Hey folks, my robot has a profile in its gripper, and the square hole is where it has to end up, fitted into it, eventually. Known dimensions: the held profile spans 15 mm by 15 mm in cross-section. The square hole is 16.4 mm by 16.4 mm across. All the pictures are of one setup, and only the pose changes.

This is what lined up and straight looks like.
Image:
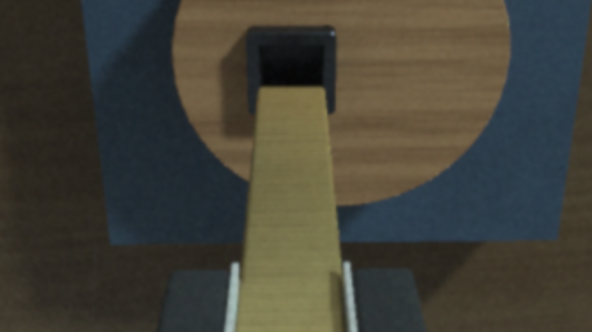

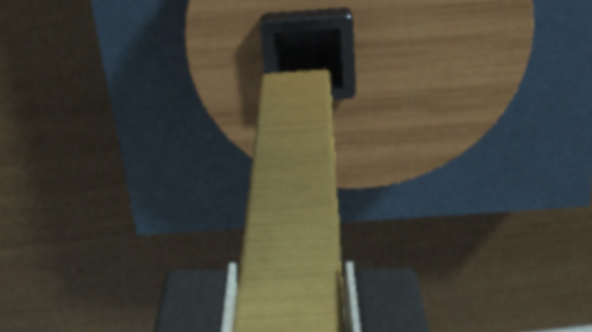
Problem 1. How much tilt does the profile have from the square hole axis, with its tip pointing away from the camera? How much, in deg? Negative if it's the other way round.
0
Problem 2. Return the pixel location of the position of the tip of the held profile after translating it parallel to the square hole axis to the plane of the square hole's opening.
(296, 62)

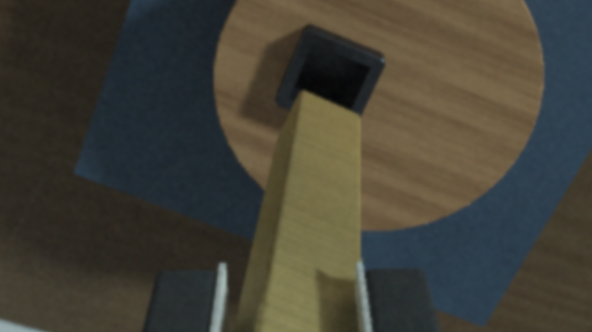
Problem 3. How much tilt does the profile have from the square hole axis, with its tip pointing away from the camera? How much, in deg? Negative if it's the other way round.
0
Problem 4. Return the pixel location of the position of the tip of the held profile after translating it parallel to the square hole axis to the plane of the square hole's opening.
(320, 85)

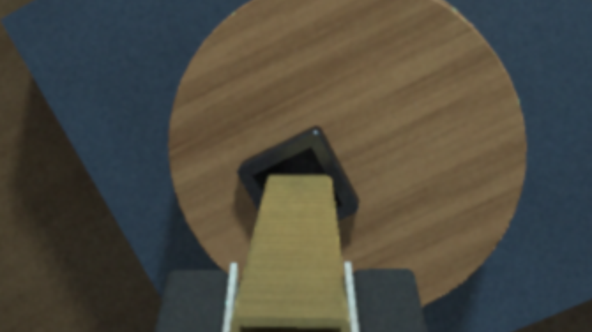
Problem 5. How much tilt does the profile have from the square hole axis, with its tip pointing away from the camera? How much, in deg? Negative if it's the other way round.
+7
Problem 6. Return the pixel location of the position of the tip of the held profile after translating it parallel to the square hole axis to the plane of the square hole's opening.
(302, 197)

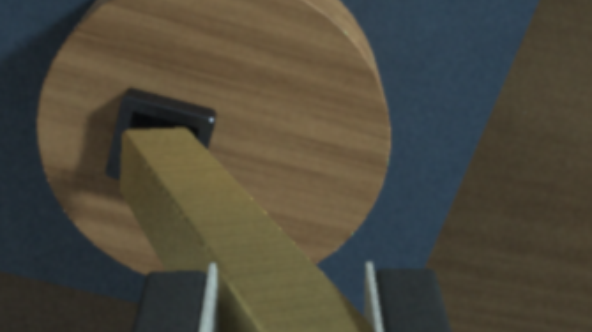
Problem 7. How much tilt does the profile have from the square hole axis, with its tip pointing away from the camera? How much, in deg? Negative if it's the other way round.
+15
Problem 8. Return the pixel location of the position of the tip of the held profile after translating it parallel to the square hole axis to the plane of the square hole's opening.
(163, 132)

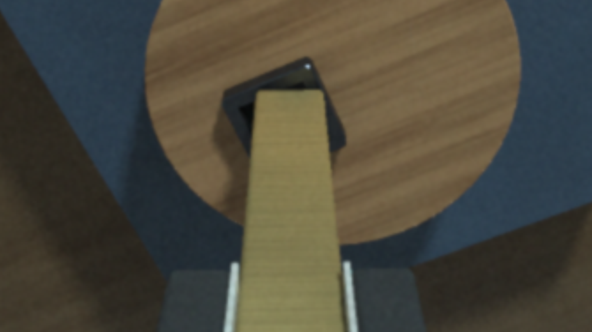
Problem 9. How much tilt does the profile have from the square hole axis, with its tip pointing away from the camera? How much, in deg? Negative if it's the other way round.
+1
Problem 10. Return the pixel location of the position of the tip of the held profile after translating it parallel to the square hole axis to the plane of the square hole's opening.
(290, 115)

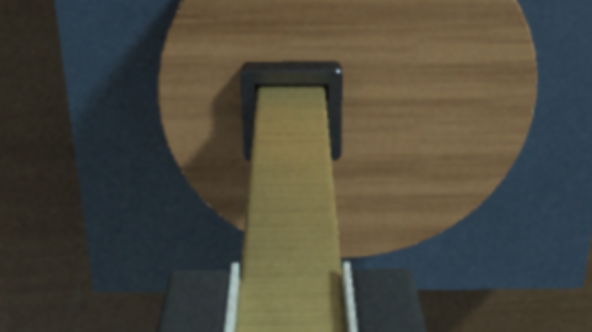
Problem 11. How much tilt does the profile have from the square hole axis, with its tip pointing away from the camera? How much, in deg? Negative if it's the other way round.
0
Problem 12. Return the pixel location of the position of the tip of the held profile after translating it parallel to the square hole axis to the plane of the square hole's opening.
(291, 117)

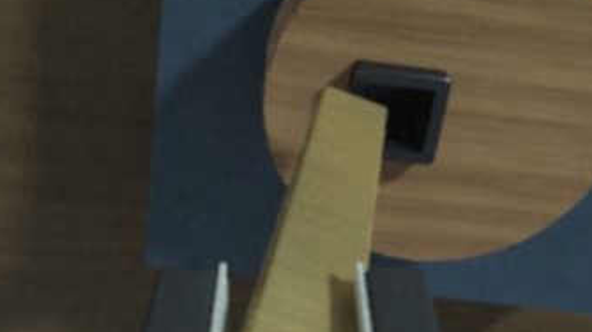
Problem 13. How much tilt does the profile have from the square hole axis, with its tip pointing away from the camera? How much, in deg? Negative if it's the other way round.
+3
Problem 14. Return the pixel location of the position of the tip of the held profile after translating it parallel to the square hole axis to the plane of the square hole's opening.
(343, 113)
